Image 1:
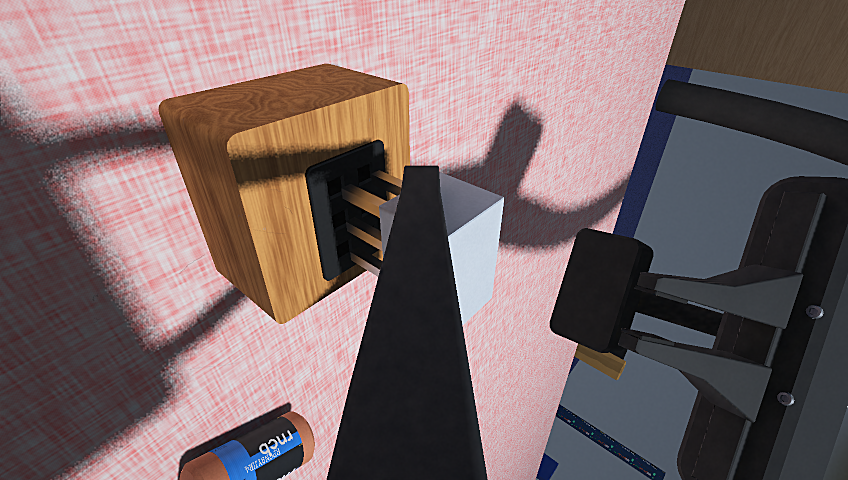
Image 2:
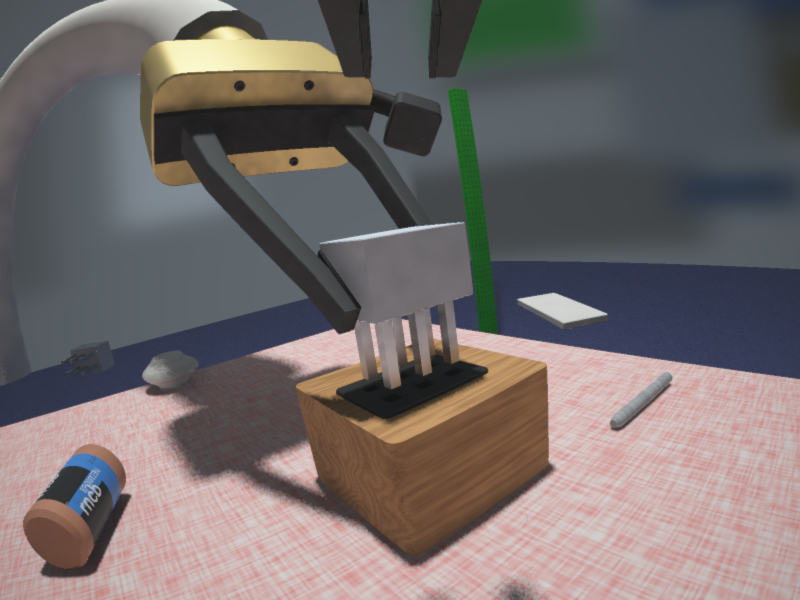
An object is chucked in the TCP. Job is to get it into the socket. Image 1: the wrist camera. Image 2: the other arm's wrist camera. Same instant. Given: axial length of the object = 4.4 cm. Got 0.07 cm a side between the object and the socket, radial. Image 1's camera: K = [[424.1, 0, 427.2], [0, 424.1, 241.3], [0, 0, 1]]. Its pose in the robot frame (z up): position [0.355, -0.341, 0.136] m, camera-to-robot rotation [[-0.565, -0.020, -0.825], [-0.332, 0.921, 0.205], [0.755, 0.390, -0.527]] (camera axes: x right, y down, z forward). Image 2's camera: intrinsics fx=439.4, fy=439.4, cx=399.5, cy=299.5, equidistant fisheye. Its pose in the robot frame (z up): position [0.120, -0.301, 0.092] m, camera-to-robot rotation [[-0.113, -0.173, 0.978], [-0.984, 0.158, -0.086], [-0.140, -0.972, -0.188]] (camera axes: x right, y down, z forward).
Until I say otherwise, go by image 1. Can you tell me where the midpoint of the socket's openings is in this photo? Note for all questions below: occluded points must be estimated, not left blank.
(354, 212)
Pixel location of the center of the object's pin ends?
(364, 216)
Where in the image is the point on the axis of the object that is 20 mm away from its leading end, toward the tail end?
(409, 239)
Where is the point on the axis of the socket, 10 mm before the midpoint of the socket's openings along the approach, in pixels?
(375, 224)
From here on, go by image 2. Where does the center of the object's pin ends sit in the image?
(411, 369)
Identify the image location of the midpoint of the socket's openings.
(411, 379)
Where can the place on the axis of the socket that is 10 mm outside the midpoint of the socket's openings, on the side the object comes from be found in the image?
(407, 350)
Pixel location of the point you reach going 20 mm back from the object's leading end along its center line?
(403, 308)
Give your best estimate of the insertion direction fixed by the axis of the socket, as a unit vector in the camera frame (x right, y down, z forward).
[0.14, 0.97, 0.19]
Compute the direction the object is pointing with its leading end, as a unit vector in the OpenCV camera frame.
[0.14, 0.97, 0.19]
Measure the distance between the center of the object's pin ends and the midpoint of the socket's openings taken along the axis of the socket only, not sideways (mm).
3.8
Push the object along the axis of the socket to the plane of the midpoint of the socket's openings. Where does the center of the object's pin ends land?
(413, 380)
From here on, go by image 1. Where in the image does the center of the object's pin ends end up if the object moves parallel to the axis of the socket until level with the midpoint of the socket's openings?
(357, 212)
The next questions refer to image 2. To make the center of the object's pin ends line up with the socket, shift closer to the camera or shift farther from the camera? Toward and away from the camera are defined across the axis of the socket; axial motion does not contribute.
farther
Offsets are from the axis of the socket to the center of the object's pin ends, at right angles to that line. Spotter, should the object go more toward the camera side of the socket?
No
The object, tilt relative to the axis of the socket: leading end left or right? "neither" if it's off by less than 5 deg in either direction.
neither
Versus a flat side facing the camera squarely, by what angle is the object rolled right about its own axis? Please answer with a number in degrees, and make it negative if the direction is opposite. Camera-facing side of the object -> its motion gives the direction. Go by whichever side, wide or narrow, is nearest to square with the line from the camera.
36
